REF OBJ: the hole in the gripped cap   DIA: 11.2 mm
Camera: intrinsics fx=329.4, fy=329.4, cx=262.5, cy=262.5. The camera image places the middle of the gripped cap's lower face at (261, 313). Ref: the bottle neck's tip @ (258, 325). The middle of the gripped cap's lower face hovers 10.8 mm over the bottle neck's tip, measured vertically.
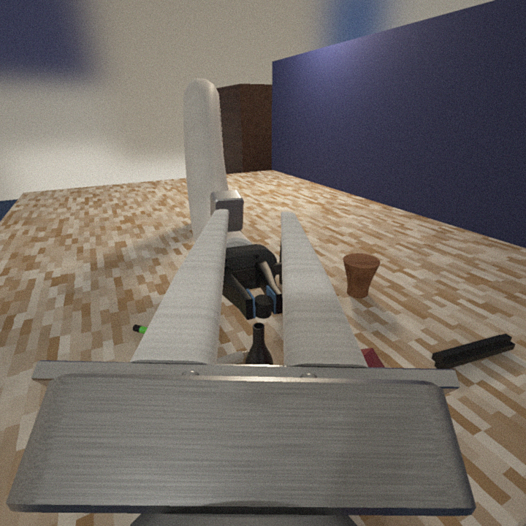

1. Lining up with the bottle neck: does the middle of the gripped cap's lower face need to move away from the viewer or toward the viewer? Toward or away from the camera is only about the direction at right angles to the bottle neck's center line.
Toward
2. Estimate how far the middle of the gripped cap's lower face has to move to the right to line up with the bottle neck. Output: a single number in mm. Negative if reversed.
-3.1
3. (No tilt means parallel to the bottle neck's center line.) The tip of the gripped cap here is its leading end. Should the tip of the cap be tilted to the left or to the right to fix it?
The tip should be tilted to the right.
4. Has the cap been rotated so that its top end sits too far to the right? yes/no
yes
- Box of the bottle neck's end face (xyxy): [252, 322, 264, 329]
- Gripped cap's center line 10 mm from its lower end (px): (263, 303)
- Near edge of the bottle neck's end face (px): (258, 329)
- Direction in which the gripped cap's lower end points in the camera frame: [-0.13, 0.88, 0.46]
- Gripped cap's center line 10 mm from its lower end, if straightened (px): (261, 303)
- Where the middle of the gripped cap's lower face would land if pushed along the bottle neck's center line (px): (262, 323)
